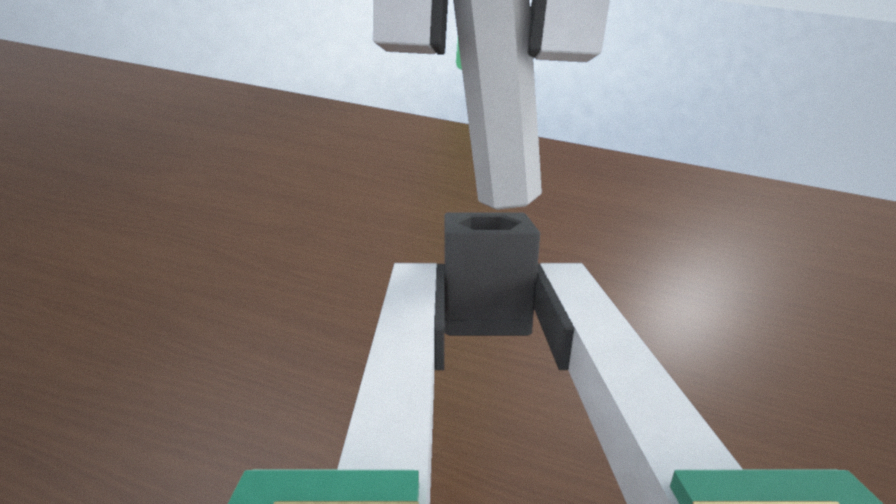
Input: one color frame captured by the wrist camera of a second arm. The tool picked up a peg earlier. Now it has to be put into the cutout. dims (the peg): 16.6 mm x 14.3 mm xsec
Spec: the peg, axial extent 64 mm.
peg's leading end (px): [509, 200]
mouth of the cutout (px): [488, 221]
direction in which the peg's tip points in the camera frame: [0.16, 0.90, 0.42]
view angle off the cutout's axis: 75°

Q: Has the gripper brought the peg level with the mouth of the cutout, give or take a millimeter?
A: no
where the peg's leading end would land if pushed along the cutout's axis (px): [508, 230]

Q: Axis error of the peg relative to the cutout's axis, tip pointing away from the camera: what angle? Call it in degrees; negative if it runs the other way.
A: 7

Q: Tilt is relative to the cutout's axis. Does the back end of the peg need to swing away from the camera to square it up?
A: Yes

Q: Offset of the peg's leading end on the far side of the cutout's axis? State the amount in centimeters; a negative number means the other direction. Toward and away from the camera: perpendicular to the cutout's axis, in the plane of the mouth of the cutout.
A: -0.9

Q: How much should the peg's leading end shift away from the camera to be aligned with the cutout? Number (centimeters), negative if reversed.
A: 0.9

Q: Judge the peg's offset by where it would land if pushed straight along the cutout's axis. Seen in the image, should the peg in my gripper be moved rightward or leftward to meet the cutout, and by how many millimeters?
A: Leftward, 6 mm

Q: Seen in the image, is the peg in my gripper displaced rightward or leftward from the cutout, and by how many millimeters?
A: Rightward, 6 mm

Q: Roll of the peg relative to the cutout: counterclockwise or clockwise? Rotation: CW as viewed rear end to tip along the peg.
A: clockwise

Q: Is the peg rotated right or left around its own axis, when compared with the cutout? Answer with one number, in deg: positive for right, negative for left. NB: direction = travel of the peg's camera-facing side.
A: -6

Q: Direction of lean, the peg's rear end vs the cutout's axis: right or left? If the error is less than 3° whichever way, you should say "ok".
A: left

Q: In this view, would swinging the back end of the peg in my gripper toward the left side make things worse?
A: Yes
